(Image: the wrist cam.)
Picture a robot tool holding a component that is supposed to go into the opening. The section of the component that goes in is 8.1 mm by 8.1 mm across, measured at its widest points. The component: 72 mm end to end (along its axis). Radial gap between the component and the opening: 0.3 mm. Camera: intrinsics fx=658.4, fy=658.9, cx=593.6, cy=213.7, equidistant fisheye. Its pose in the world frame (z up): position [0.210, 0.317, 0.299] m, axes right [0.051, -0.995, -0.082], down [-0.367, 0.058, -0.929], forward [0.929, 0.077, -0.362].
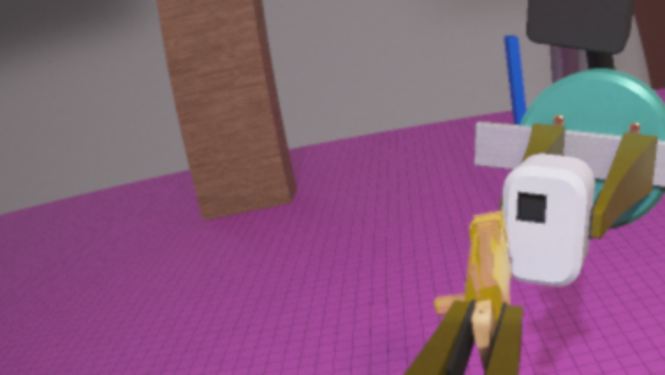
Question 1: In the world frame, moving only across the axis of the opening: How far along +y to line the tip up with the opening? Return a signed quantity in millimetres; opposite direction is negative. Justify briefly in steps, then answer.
Move right ≈ 11.1 mm, along [-0.08, -0.99, -0.07]
Move down in the image ≈ -5.1 mm, along [-0.09, 0.08, -0.99]
y: 11.1 × -0.99 + -5.1 × 0.08 = -11.4 mm
Answer: -11.4
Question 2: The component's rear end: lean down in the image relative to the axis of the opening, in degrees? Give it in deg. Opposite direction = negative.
2
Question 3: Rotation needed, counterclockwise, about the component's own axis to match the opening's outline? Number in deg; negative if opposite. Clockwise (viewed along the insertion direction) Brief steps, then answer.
Across its tip, its midline runs from (477, 228) to (504, 223)
Matched to the opening, that would run from (477, 225) to (505, 226)
So it's rolled about 13° counterclockwise
Answer: -13
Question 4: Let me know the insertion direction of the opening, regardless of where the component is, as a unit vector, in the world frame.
[0.99, -0.07, -0.10]
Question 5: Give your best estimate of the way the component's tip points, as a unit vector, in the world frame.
[0.98, 0.19, -0.04]
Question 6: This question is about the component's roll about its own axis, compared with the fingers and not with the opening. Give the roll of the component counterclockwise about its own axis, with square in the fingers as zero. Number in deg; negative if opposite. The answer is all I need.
12
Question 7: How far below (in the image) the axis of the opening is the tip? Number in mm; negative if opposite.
5.1
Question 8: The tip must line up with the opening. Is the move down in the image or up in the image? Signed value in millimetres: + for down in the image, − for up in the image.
-5.1
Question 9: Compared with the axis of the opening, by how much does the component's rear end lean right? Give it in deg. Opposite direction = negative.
15
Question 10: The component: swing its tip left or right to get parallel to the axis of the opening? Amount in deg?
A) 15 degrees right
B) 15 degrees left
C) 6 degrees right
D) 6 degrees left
A
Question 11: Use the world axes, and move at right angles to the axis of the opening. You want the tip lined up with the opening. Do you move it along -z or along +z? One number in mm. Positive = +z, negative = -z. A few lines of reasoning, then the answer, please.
Move right ≈ 11.1 mm, along [-0.08, -0.99, -0.07]
Move down in the image ≈ -5.1 mm, along [-0.09, 0.08, -0.99]
z: 11.1 × -0.07 + -5.1 × -0.99 = 4.3 mm
Answer: 4.3
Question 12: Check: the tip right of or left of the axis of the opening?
Left
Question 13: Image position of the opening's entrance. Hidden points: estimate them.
(531, 207)
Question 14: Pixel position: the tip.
(491, 225)
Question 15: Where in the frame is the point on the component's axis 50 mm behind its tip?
(488, 306)
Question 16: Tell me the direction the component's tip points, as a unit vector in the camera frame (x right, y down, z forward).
[-0.13, -0.32, 0.94]
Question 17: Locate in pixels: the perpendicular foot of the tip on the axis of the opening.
(529, 209)
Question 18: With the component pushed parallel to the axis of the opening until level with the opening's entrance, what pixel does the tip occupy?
(493, 223)
